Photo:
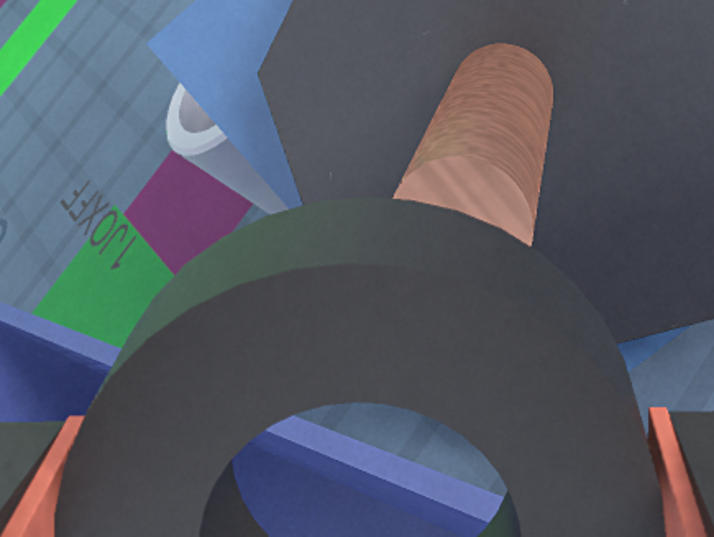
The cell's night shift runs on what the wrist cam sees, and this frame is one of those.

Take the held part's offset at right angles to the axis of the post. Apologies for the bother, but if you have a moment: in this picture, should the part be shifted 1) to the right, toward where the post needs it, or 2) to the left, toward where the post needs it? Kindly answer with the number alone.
1

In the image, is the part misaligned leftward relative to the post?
Yes

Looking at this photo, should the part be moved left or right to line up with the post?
It should be moved right.

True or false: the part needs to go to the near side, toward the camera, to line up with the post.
True

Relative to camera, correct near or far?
Near

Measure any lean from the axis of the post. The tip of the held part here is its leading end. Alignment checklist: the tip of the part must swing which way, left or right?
right
